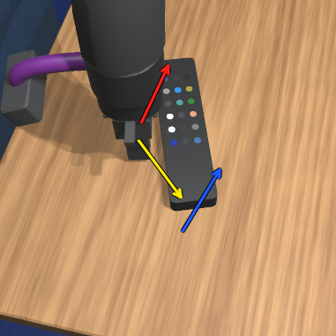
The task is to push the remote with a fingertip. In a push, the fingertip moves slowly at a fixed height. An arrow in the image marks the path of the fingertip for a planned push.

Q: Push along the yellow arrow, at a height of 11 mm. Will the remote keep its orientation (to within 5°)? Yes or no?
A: No
